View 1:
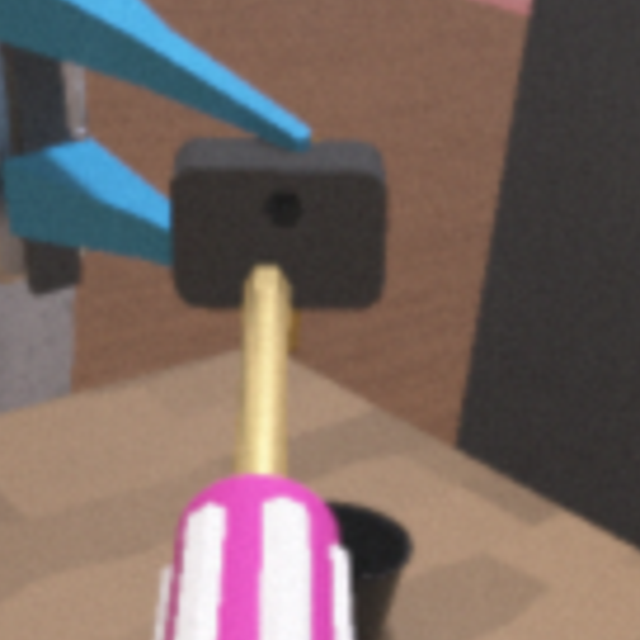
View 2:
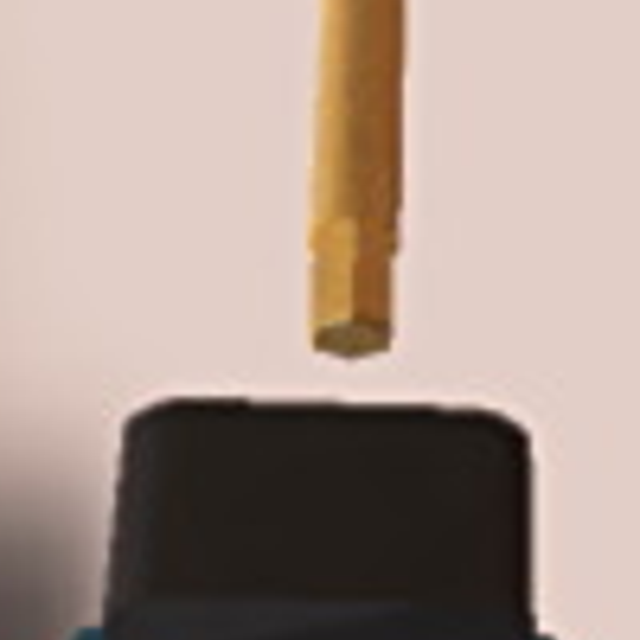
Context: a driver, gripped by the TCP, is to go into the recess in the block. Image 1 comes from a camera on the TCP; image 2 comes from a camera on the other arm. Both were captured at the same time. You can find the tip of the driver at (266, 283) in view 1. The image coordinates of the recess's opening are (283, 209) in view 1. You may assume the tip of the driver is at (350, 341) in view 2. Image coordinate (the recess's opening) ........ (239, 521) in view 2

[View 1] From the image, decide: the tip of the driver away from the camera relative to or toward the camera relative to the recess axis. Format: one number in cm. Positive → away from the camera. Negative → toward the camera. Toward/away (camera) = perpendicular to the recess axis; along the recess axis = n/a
+0.86

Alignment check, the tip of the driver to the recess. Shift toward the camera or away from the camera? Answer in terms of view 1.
Toward

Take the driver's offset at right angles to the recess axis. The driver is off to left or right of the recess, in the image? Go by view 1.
Left
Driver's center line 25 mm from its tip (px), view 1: (264, 346)
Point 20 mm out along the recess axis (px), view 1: (282, 252)
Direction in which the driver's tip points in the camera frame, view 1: [-0.07, -0.54, 0.84]
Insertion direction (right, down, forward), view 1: [-0.07, -0.54, 0.84]
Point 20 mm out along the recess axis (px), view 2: (254, 314)
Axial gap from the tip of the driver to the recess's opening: 1.59 cm
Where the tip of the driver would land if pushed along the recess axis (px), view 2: (343, 509)
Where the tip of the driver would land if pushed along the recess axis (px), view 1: (268, 248)
